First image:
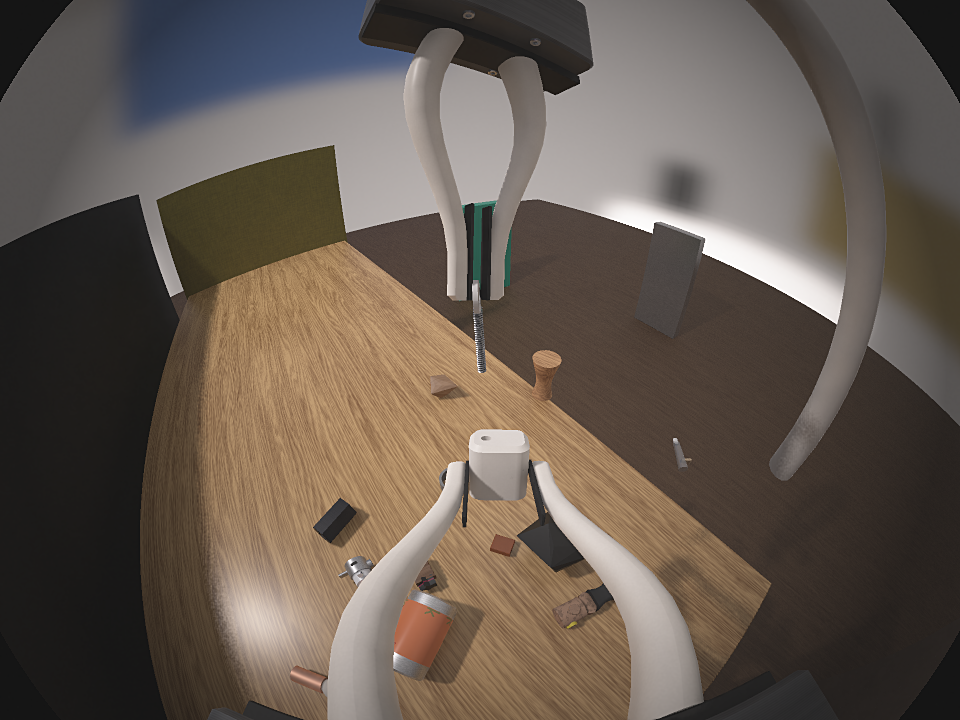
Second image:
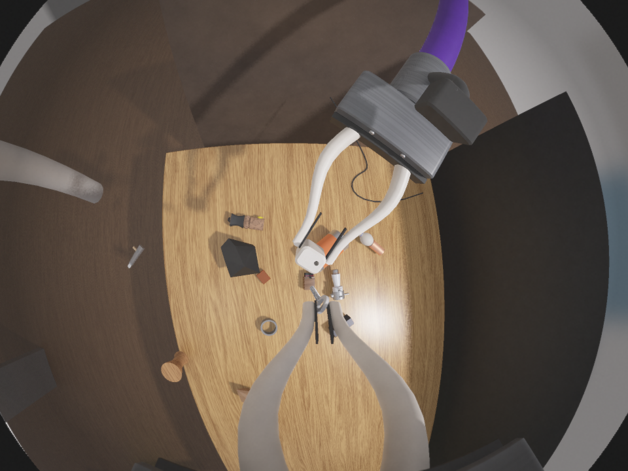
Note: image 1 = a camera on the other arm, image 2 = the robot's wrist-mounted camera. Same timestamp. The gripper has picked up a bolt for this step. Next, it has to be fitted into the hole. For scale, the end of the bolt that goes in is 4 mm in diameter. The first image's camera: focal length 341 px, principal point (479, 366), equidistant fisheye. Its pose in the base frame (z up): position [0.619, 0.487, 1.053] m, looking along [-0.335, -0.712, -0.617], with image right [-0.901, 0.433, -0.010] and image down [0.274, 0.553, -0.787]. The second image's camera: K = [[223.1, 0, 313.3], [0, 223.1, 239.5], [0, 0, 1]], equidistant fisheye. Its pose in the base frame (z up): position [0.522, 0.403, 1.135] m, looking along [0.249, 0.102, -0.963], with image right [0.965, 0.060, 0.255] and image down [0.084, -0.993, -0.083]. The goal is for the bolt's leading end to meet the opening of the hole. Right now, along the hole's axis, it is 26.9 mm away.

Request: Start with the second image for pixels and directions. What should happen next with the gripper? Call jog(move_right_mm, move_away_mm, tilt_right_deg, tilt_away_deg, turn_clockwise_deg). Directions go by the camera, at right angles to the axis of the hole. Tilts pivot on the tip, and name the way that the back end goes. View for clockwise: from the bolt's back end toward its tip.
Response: jog(5.4, -10.4, -10, 7, 0)

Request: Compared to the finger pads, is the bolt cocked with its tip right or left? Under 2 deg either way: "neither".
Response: Left

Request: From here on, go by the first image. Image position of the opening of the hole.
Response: (486, 438)

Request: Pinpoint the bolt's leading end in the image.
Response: (482, 371)

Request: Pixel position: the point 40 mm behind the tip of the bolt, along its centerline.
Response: (475, 281)

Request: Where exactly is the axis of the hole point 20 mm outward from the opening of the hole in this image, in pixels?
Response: (486, 394)

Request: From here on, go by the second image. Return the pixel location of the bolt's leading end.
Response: (312, 287)

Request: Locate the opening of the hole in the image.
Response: (316, 263)

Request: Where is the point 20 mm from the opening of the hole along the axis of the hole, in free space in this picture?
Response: (317, 272)

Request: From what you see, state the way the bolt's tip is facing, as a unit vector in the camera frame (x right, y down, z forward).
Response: [-0.20, -0.13, 0.97]

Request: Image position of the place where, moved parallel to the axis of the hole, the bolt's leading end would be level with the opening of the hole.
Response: (311, 274)

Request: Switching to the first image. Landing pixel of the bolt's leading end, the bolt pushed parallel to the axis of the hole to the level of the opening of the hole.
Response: (481, 427)

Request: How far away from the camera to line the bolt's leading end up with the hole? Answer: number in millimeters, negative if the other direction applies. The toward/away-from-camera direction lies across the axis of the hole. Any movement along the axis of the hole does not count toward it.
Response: -11.5

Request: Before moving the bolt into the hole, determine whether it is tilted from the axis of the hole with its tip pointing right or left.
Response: Right

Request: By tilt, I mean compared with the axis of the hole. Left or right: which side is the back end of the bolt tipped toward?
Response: Left

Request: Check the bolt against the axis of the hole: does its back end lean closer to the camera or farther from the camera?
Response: Closer

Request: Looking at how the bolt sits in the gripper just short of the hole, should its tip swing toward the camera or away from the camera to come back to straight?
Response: Its tip should swing 12° toward the camera.
